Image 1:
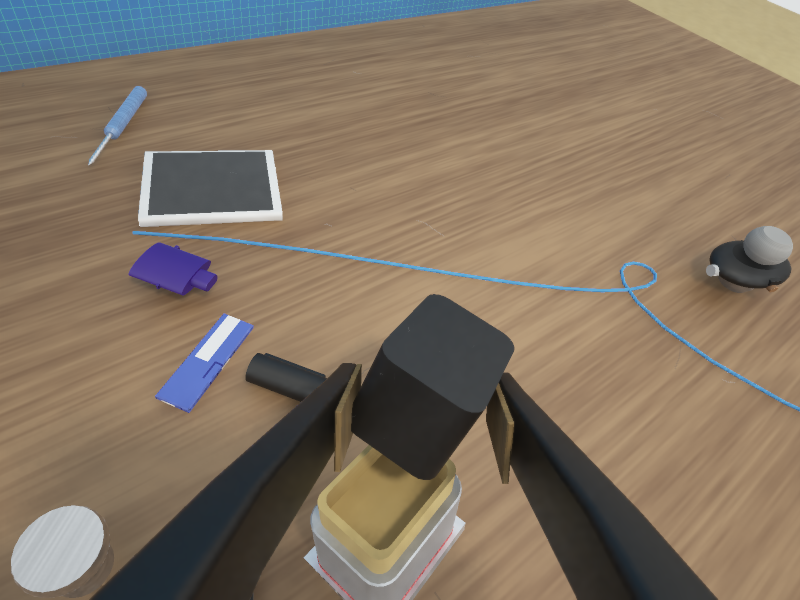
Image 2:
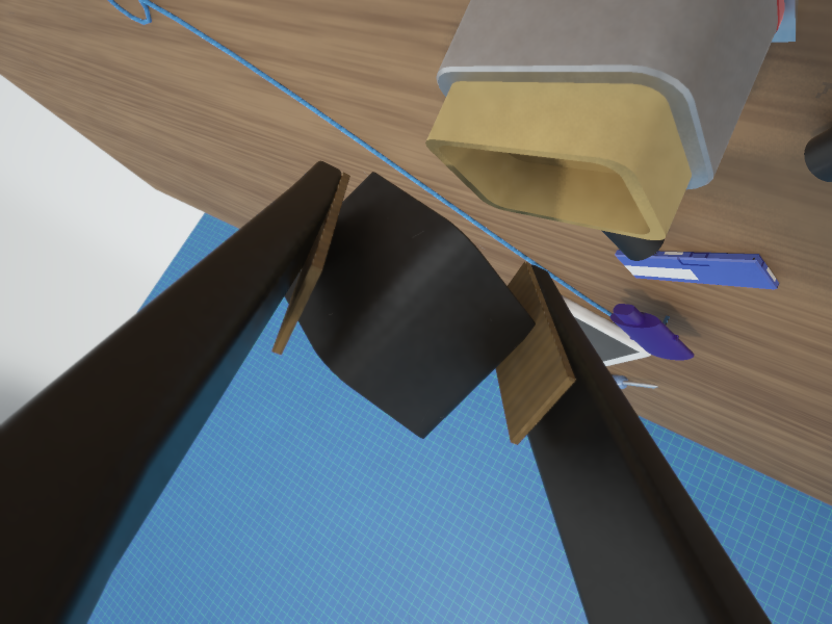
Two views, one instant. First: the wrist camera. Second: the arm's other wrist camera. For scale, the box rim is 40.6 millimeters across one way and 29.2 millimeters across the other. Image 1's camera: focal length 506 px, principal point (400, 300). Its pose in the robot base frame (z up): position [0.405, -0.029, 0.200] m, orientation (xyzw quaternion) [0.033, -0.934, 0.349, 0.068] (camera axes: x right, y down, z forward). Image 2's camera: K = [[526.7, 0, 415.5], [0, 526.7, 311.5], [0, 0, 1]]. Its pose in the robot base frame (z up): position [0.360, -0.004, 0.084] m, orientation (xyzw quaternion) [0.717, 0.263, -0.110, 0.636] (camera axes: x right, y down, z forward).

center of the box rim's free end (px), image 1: (388, 484)
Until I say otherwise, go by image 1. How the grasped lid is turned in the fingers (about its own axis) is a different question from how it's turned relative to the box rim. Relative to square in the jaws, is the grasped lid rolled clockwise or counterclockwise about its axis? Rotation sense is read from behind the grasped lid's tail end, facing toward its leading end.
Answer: clockwise
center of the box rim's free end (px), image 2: (541, 190)
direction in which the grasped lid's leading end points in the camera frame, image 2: [0.71, -0.70, -0.01]
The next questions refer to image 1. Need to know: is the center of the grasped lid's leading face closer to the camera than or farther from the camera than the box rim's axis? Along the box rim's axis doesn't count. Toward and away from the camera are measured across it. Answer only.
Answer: farther
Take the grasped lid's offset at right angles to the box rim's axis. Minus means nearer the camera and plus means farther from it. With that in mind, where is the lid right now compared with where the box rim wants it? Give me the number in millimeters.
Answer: +19 mm
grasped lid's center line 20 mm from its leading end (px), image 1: (437, 372)
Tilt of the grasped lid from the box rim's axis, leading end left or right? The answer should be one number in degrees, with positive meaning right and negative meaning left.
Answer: -20
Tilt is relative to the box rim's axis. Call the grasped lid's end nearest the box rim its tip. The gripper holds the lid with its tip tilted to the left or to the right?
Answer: The tip is tilted to the left.
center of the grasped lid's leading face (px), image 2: (450, 245)
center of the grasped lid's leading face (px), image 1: (412, 413)
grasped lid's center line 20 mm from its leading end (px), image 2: (384, 311)
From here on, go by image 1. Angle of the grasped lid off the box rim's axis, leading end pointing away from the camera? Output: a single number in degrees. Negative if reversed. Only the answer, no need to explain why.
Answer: -9
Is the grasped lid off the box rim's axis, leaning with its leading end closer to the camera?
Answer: yes
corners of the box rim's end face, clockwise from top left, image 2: (416, 137), (628, 160), (670, 244), (488, 207)
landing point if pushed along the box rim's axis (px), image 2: (474, 190)
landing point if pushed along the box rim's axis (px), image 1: (411, 434)
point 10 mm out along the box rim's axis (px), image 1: (389, 469)
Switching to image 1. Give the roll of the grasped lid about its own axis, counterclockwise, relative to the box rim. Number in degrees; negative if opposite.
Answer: +12
